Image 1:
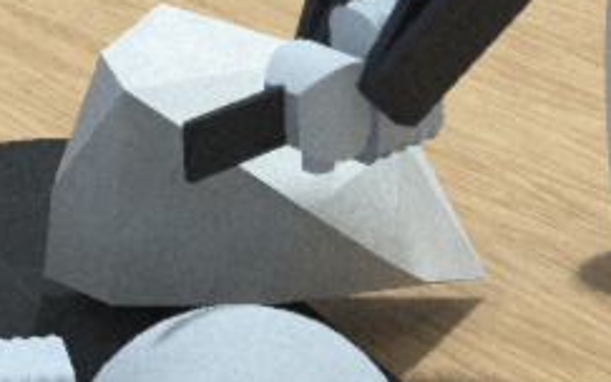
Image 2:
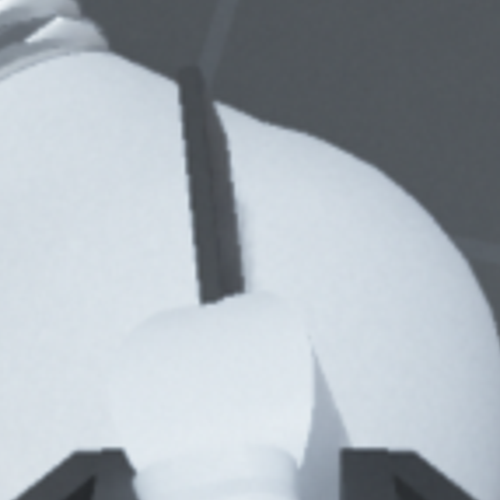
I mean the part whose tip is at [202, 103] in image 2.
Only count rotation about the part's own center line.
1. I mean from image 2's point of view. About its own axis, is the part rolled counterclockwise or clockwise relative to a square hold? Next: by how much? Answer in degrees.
counterclockwise, 12 degrees
